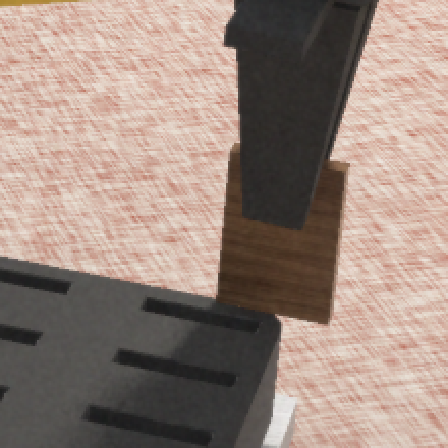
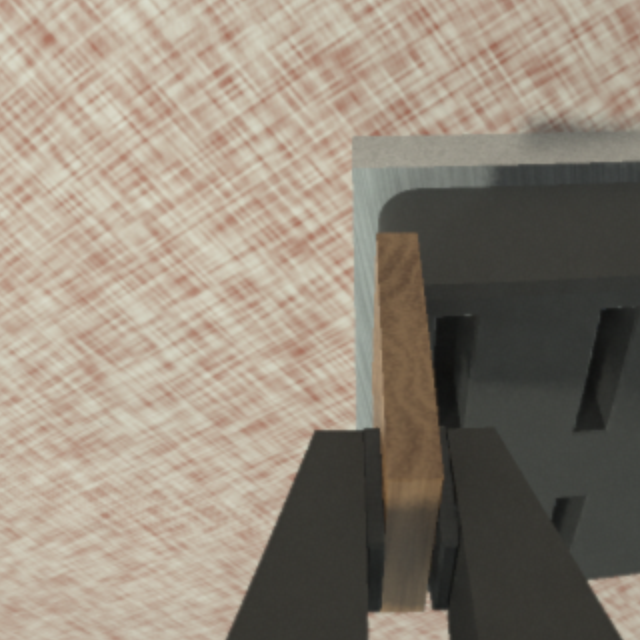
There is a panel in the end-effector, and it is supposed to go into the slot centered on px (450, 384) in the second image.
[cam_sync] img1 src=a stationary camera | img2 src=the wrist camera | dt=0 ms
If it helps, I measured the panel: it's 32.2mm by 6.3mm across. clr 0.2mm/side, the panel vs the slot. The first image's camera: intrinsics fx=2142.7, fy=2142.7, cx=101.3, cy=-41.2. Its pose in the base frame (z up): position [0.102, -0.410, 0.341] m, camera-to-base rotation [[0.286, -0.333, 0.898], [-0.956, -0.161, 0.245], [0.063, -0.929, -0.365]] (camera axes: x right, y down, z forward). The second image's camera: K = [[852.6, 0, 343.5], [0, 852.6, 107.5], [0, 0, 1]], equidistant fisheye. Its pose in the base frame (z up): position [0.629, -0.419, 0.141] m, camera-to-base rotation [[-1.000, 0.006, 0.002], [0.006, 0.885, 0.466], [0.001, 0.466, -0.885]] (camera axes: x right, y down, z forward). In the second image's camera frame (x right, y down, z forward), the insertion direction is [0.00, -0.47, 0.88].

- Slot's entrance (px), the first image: (200, 314)
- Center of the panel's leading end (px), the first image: (274, 308)
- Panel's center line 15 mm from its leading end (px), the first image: (279, 261)
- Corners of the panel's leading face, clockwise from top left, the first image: (221, 292), (332, 314), (328, 325), (215, 302)
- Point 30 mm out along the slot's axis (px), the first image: (209, 219)
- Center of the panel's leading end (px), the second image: (393, 310)
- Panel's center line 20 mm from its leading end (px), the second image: (398, 399)
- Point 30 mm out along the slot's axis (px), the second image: (468, 520)
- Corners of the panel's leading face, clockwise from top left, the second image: (376, 232), (417, 232), (407, 377), (371, 377)
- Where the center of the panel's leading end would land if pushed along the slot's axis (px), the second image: (393, 309)
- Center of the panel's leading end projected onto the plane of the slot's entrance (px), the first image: (274, 309)

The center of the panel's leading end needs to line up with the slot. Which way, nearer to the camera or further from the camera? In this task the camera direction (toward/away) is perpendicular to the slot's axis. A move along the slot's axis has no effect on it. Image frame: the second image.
Further

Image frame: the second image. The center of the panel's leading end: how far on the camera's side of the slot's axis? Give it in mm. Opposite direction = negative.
19.7

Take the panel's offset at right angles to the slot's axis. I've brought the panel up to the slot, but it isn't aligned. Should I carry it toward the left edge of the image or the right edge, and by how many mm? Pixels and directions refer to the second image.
The right edge, 8.5 mm

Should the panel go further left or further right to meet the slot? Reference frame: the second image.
right

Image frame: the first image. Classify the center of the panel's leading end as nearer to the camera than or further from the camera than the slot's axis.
Further

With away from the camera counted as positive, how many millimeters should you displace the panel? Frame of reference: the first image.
-7.4 mm
